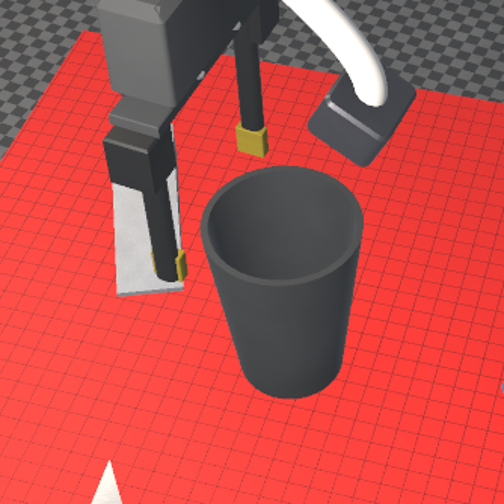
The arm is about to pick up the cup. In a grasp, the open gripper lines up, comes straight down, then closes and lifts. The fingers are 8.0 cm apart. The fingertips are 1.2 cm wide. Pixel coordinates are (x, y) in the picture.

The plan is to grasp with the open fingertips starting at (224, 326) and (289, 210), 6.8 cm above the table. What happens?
It's held firmly, and lifts cleanly.
